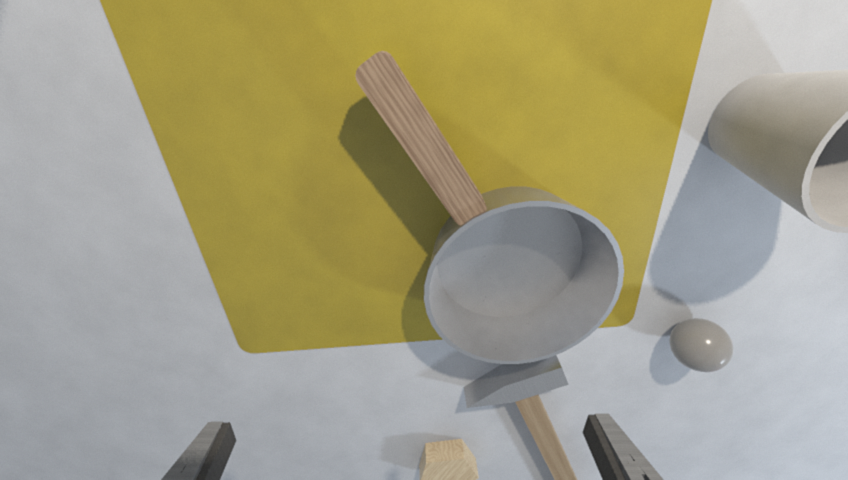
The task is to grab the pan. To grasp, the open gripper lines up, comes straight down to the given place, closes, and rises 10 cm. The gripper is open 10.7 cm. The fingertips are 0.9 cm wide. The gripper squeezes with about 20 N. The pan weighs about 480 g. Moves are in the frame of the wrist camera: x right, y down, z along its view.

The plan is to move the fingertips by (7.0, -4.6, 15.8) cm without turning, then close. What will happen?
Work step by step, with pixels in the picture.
Open fingertips: (442, 256) and (591, 255)
Their height above the table: 3.2 cm
Way in: a finger hits the pan at (438, 263).
Answer: A finger hits the pan on the way in.
